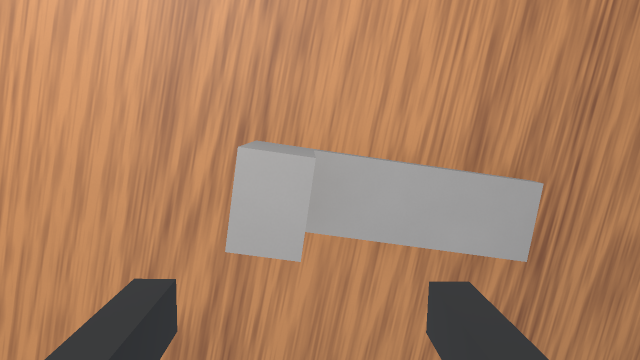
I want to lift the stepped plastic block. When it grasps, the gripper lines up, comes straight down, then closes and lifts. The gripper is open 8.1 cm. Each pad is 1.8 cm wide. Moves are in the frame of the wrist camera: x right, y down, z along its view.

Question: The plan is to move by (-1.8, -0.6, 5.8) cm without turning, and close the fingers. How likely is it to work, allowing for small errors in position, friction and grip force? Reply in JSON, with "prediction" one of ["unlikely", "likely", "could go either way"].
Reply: {"prediction": "unlikely"}

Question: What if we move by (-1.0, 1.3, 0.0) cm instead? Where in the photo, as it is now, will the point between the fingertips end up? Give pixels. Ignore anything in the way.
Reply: (272, 345)

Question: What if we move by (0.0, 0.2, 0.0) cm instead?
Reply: (303, 312)
